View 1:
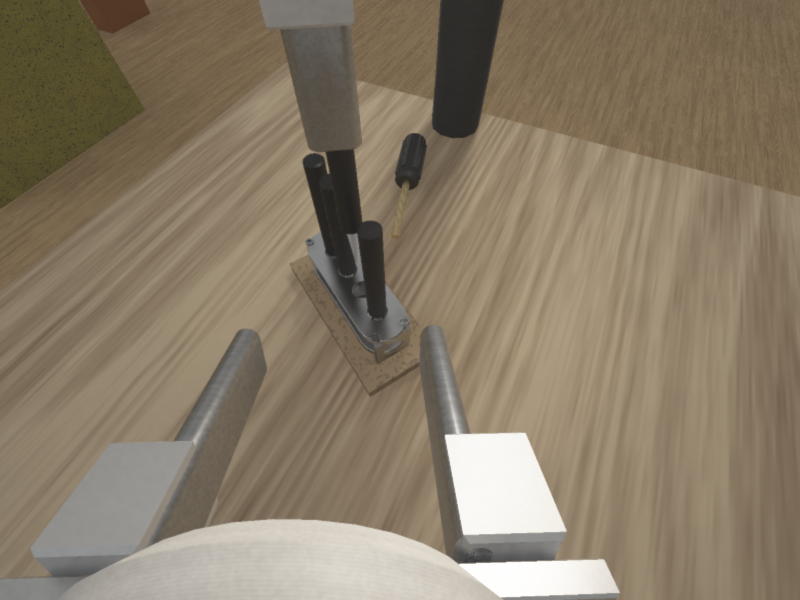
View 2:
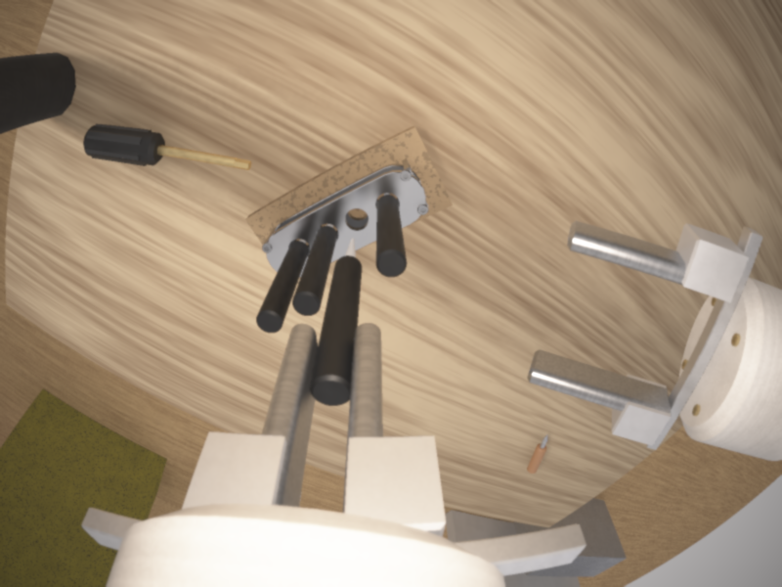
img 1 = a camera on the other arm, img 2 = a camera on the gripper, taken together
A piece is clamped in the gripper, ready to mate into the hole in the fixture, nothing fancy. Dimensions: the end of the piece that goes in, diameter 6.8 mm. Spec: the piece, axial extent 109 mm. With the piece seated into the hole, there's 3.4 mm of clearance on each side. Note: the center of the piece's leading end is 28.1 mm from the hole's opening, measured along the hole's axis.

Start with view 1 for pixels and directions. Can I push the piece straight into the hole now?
Yes. It's lined up and straight, so push it straight in.

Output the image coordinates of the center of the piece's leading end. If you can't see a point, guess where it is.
(357, 263)

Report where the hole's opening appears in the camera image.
(362, 289)

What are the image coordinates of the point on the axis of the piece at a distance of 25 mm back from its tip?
(353, 235)

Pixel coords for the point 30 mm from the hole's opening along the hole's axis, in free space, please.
(357, 262)

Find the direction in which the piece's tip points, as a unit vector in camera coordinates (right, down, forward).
[0.01, 0.52, 0.85]

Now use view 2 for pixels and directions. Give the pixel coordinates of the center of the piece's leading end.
(352, 239)

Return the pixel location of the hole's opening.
(356, 219)

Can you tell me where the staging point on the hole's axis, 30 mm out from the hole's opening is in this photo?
(353, 239)

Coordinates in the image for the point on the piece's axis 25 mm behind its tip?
(349, 260)

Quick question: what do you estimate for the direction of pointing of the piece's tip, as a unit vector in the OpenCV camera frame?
[-0.03, -0.50, 0.86]

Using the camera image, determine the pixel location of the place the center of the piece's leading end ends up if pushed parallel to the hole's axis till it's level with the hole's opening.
(355, 220)

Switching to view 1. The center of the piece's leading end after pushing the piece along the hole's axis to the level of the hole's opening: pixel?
(361, 288)
